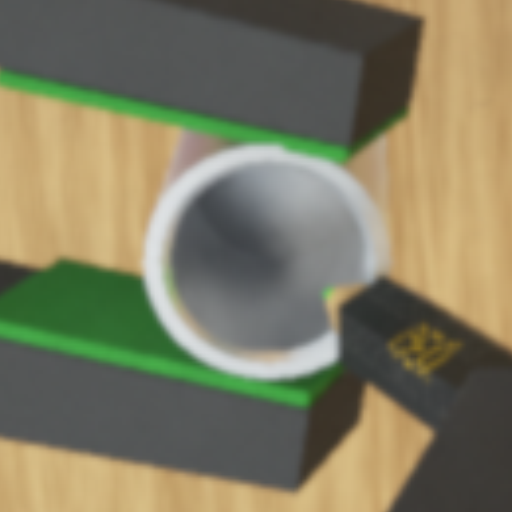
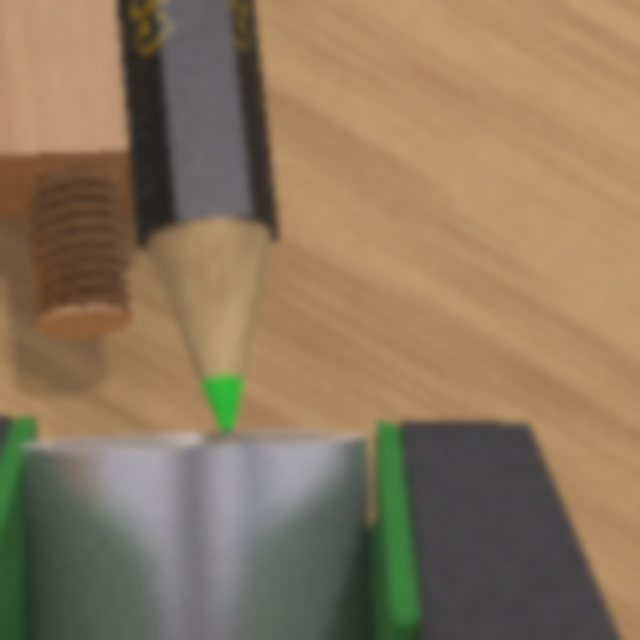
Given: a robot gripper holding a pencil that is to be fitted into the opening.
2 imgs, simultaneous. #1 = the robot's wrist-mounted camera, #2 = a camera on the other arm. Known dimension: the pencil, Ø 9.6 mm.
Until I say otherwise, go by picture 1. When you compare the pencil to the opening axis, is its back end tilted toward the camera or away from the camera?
Toward
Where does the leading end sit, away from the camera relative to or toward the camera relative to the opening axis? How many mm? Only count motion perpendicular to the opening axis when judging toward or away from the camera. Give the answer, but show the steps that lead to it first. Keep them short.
Picture 1: leading end at (330,292), opening at (268,263)
Picture 2: leading end at (227,429), opening at (194,439)
Let g be the gap along the axis, d the offset away from picture 1's camera, and s the offset to the right in picture 1
s ≈ 5.6 mm
In picture 1 it looks 1.9 mm out along the axis: 0.27 g + 0.96 d - 0.05 s = 1.9
In picture 2 it looks 0.6 mm out along the axis: 1.0 g + 0.05 s = 0.6
Solving: g = 0.3 mm, d = 2.2 mm
So: Away, 2.2 mm
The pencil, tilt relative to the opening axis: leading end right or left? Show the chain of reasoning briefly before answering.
Leading end at (330,292)
30 mm back along its center line: (459,380)
If it were straight, that would be at (325,398)
The difference has a component of 131.9 px right
At about 12.74 px/mm, that's 131.9 / 12.74 = 10.4 mm
Its back end leans asin(10.4 / 30) = 20° that way, so its leading end points left
So: Left
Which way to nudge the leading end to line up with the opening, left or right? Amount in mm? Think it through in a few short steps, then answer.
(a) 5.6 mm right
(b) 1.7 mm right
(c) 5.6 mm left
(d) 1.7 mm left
Leading end at (330,292), opening at (268,263)
Gap along the axis ≈ 0.3 mm
Pushed straight in, it lands at (330,291)
Its miss has a component of 63.9 px right
Scale that way ≈ 11.32 px/mm
Offset = 63.9 / 11.32 = 5.6 mm
So: c
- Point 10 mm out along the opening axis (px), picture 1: (264,293)
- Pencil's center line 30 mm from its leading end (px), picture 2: (186,14)
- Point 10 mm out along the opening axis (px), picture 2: (190,279)
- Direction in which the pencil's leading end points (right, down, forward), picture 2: [0.10, 0.94, -0.32]
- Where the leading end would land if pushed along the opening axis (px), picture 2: (227,434)
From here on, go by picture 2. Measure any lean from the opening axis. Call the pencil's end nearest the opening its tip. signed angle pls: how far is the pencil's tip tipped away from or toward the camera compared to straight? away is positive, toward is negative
-20°
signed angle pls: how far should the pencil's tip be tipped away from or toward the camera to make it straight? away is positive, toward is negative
+20°
